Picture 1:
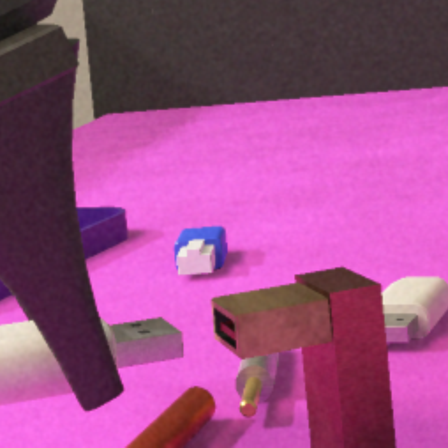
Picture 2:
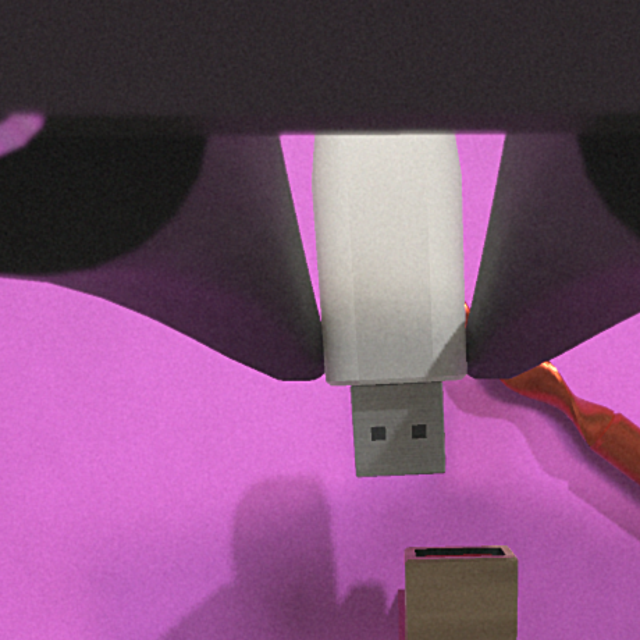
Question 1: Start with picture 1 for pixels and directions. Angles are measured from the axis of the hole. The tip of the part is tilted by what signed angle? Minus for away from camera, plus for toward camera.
-2°
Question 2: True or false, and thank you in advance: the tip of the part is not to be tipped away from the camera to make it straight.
True
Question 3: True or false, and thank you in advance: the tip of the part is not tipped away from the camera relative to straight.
False
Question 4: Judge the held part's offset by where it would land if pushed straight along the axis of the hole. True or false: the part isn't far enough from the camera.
True
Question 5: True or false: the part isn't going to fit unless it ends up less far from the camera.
False
